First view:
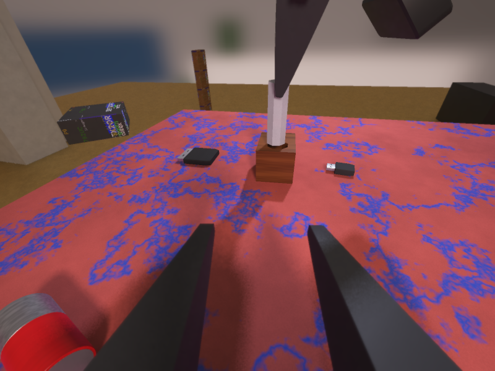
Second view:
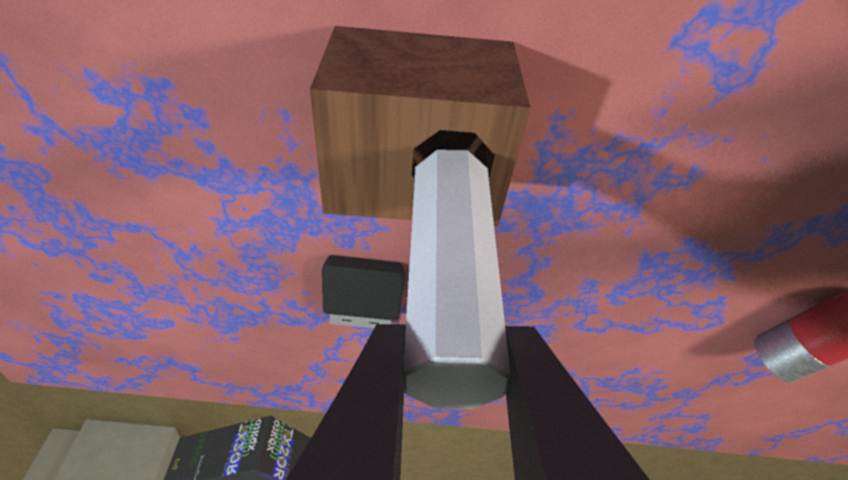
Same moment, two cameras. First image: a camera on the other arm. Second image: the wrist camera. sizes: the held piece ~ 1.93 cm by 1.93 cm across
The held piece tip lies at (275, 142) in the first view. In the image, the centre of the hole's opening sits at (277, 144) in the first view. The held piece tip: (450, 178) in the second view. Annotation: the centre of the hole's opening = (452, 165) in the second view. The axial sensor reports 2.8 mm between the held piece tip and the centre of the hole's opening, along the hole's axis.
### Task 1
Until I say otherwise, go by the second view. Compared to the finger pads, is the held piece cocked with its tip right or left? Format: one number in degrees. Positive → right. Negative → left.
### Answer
0.7
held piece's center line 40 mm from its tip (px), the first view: (277, 104)
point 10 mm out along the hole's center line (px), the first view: (278, 136)
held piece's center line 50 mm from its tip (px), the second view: (454, 333)
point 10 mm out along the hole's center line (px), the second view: (452, 188)
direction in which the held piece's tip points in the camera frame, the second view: [0.03, -0.72, 0.69]
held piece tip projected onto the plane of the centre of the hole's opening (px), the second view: (450, 171)
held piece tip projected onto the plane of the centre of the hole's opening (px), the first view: (275, 144)
